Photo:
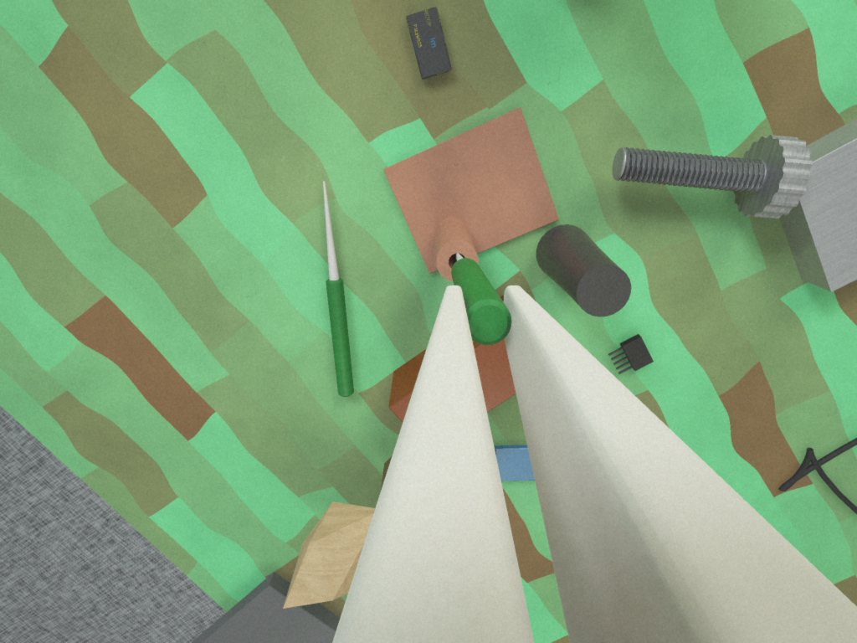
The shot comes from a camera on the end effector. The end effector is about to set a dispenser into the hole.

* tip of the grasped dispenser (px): (457, 254)
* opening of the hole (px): (457, 261)
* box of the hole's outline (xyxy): [448, 253, 466, 270]
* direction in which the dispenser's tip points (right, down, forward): [0.00, -0.23, 0.97]
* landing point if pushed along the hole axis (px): (457, 251)
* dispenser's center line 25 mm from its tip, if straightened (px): (461, 269)
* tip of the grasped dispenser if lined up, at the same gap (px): (457, 264)
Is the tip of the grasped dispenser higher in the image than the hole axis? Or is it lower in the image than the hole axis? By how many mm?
higher, 4 mm
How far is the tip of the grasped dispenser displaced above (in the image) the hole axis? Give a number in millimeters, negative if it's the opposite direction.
4
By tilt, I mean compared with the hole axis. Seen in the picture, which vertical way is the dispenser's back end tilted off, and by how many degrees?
Up, 7°
